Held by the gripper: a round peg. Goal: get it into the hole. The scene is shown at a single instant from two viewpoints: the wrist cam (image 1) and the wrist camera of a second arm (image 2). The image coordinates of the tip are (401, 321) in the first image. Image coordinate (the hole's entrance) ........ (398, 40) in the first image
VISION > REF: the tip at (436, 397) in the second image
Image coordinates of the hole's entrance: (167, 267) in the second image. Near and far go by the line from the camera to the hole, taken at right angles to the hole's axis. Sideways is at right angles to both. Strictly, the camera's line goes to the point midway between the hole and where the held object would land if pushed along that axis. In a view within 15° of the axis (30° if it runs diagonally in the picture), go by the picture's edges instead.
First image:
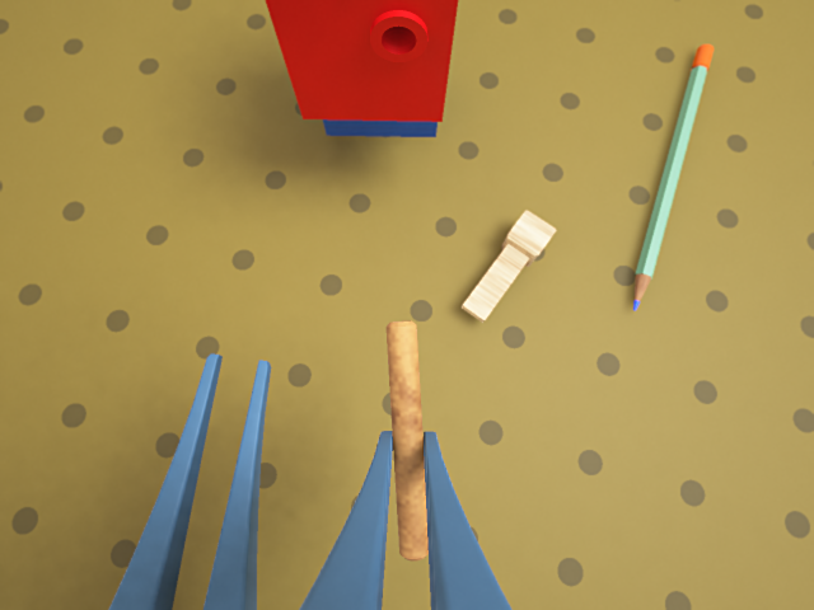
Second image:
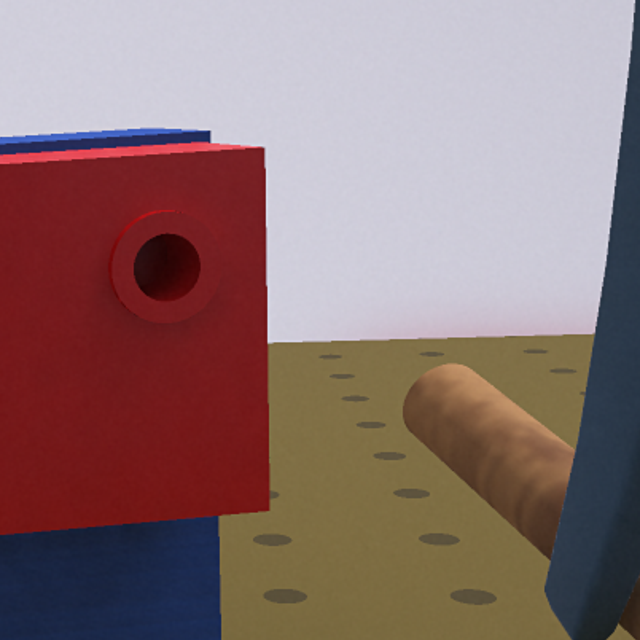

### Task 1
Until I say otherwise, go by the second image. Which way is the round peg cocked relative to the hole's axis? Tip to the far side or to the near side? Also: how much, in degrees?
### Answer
near side, 10.5°
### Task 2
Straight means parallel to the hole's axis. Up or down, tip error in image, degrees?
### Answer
Up 11.1°
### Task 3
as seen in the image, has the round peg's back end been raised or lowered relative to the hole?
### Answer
it's been lowered.
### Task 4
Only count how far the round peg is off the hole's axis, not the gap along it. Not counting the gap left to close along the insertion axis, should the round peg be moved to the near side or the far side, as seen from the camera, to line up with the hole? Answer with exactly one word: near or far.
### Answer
near
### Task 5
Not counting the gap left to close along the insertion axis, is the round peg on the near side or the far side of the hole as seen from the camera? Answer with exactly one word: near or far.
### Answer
far
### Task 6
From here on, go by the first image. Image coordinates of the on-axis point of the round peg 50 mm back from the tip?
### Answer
(413, 539)
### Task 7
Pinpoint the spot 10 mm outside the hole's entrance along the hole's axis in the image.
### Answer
(398, 72)
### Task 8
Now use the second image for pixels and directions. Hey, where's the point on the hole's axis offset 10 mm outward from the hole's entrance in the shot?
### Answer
(188, 276)
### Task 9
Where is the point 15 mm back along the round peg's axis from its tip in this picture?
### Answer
(541, 486)
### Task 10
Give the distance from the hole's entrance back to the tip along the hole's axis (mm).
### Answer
75.8 mm
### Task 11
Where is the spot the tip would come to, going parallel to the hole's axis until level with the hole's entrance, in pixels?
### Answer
(180, 285)
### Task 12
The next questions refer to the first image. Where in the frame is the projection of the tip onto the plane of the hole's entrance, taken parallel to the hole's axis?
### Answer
(405, 48)
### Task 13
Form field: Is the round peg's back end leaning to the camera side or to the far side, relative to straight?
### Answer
The back end leans 14.6° to the far side.
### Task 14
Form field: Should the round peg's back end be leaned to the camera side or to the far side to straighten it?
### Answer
The back end should be leaned 14.6° to the camera side.
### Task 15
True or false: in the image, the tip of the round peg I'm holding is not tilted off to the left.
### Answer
False
